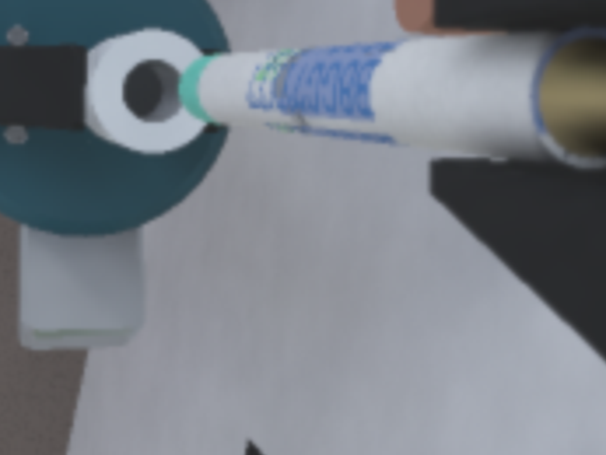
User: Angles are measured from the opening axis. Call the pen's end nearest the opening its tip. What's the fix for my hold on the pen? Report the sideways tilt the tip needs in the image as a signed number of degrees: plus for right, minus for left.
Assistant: 3°
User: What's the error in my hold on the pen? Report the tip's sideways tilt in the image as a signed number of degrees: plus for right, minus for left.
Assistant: -3°
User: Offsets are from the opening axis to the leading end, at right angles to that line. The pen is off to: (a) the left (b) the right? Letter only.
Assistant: b
